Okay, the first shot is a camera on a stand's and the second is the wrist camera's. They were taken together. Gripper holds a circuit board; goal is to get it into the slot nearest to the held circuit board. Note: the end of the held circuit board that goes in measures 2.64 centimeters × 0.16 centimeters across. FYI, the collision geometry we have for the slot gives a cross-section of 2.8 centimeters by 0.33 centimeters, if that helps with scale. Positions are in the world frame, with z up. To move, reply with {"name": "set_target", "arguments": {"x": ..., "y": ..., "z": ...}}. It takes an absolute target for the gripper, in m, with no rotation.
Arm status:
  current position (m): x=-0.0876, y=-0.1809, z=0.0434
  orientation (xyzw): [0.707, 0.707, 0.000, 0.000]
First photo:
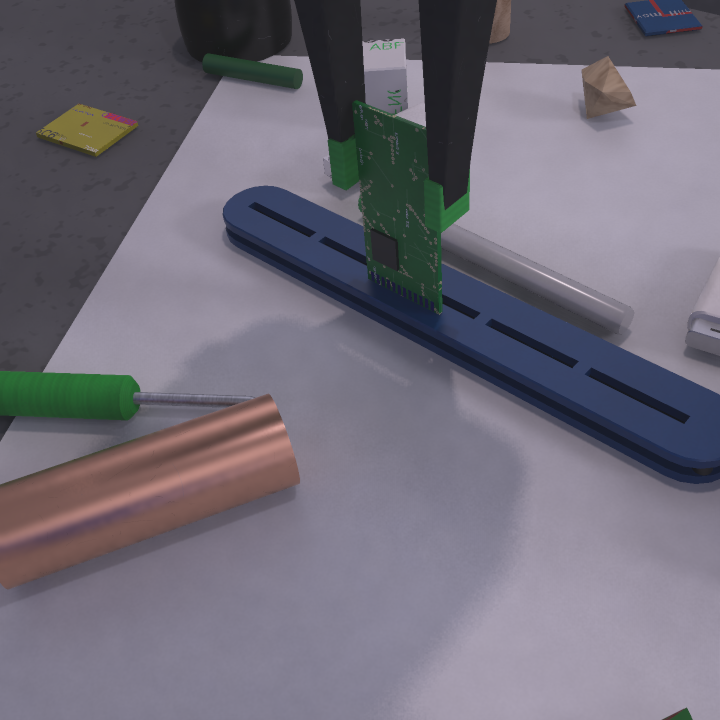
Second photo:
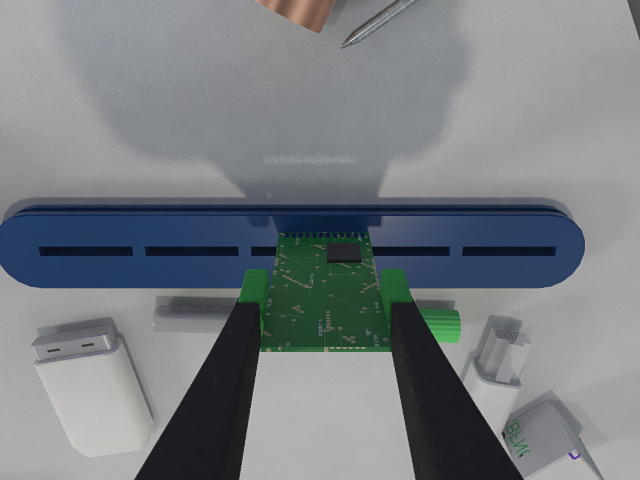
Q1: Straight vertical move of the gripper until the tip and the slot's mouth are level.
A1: {"name": "set_target", "arguments": {"x": -0.0876, "y": -0.1809, "z": 0.0432}}
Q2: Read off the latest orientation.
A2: [0.707, 0.707, 0.000, 0.000]
